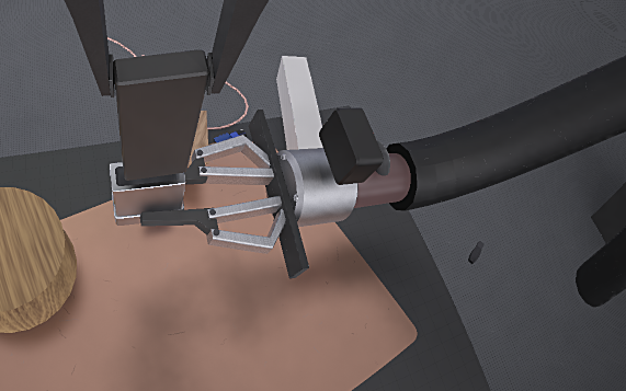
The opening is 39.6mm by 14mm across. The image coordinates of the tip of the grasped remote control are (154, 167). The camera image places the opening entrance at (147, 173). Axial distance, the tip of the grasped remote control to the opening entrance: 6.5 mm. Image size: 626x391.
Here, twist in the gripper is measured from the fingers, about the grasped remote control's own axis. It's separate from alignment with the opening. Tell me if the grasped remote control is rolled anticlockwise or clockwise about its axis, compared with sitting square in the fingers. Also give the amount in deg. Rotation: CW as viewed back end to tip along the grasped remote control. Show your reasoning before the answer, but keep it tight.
Across its tip, its midline runs from (125, 171) to (183, 163)
Square in the fingers, that would run from (125, 168) to (184, 166)
So it's rolled about 7° anticlockwise
Answer: Anticlockwise, 7°
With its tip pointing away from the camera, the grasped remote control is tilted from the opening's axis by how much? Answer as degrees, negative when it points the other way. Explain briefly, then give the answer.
If it were straight, the grasped remote control would be seen about 29° from end-on
It's seen about 22° from end-on
Its back end leans 29 - 22 = 7° nearer to the camera, so its tip points further from the camera
Answer: 7
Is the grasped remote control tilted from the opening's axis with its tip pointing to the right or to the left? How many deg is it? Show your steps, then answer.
Tip at (154, 167)
50 mm back along its center line: (157, 132)
If it were straight, that would be at (154, 121)
The difference has a component of 2.0 px to the right
At about 1.92 px/mm, that's 2.0 / 1.92 = 1.0 mm
Its back end leans asin(1.0 / 50) = 1° that way, so its tip points to the left
Answer: Left, 1°
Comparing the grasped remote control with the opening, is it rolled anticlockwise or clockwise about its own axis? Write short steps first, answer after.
Across its tip, its midline runs from (125, 171) to (183, 163)
Matched to the opening, that would run from (125, 170) to (183, 164)
So it's rolled about 2° anticlockwise
Answer: Anticlockwise
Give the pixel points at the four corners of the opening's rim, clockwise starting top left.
(114, 167), (176, 160), (180, 179), (116, 186)
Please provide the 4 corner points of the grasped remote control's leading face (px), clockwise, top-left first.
(124, 163), (182, 155), (185, 171), (126, 179)
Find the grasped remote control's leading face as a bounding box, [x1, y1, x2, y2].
[124, 155, 185, 179]
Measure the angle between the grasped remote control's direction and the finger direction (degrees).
3°
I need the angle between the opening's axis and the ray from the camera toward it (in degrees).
28°
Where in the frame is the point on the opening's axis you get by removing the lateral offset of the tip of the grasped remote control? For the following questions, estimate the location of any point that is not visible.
(147, 168)
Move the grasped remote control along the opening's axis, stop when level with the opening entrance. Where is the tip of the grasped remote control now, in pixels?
(154, 172)
